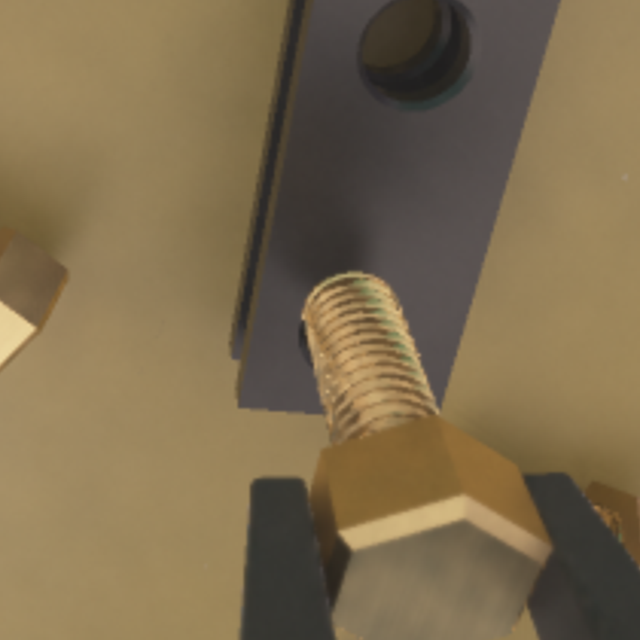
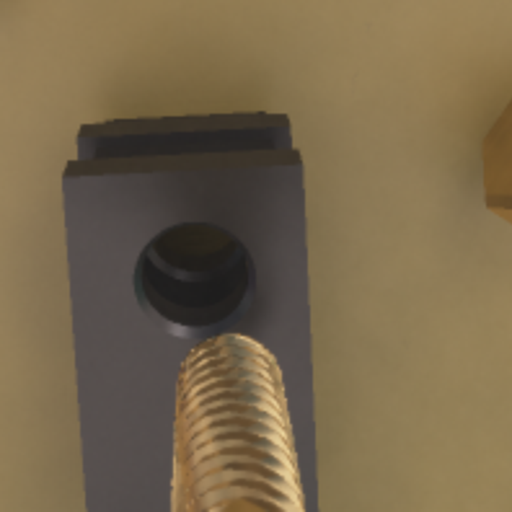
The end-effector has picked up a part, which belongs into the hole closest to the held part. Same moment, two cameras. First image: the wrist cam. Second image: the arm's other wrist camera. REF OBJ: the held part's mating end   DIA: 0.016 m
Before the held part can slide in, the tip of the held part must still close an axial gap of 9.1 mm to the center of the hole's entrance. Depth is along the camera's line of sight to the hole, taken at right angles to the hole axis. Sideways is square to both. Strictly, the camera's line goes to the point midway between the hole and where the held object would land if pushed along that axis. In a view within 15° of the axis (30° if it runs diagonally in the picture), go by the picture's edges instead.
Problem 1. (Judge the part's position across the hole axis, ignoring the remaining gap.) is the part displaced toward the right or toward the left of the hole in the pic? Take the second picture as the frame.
toward the right
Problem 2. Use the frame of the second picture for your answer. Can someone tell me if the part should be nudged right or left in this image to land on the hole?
It should be nudged left.
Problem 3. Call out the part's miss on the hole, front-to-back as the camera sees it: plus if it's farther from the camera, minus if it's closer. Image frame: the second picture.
+11 mm
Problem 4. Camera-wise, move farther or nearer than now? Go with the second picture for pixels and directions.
Nearer
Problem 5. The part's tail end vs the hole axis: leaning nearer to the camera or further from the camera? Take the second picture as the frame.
Nearer
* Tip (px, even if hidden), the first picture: (349, 308)
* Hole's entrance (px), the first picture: (352, 334)
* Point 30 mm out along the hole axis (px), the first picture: (392, 444)
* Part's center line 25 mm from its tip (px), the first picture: (380, 413)
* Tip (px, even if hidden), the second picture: (229, 382)
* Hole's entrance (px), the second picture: (194, 280)
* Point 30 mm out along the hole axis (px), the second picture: (195, 426)
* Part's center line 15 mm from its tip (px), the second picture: (234, 455)
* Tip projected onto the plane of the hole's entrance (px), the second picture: (226, 342)
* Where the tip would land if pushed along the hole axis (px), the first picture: (339, 280)
